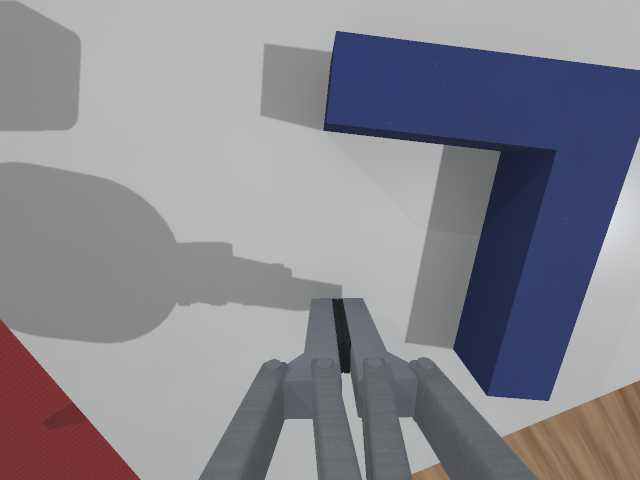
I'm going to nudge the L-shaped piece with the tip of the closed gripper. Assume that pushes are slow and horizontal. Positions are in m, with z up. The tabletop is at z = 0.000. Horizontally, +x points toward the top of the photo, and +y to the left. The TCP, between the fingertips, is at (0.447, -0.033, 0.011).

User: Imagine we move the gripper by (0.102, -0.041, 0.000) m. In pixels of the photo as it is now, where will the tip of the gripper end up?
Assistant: (448, 66)

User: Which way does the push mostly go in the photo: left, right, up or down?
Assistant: up

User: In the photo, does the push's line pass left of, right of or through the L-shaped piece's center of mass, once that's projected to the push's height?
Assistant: Left of it

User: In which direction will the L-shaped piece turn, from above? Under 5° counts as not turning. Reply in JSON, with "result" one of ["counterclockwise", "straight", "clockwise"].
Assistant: {"result": "clockwise"}

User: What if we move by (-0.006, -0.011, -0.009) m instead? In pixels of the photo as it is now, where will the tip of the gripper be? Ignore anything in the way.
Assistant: (358, 314)
